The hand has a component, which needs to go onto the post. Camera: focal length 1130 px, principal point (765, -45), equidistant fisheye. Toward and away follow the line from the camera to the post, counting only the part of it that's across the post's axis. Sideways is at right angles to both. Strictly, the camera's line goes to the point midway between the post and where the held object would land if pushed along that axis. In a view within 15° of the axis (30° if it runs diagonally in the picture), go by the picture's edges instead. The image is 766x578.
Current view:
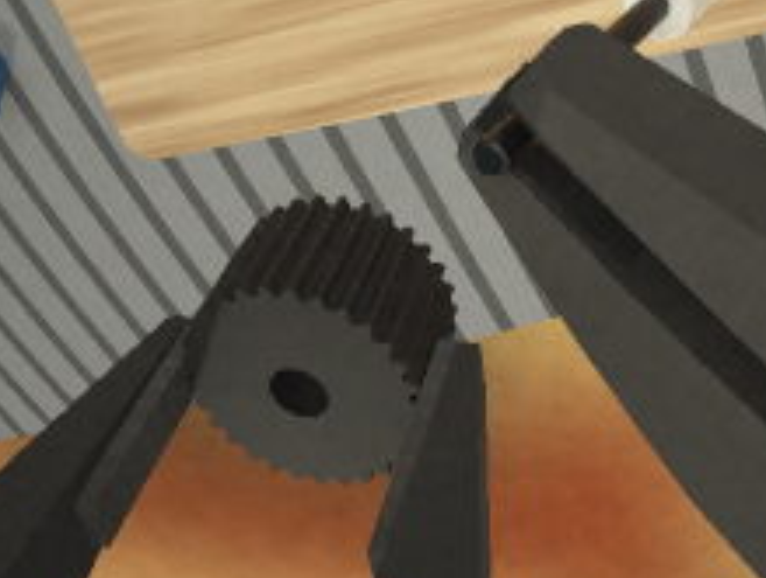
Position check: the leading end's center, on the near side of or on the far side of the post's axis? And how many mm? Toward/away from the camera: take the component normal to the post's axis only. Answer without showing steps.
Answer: near side, 1.2 mm
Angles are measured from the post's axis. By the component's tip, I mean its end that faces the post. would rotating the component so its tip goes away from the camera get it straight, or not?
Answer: no
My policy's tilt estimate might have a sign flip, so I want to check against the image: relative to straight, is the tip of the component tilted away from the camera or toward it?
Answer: The tip is tilted away from the camera.
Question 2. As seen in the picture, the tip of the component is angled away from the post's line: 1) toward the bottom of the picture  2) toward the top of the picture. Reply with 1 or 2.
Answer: 2
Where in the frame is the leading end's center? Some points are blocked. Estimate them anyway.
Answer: (346, 294)
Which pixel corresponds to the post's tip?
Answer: (488, 161)
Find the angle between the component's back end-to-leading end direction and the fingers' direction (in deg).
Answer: 0 degrees
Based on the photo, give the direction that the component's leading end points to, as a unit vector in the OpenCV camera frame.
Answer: [-0.04, -0.30, 0.95]
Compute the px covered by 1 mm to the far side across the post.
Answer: 6.4
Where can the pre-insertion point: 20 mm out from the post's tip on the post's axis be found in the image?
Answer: (400, 244)
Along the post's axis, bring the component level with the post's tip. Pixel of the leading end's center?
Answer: (493, 156)
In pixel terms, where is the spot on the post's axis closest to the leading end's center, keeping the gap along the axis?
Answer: (341, 300)
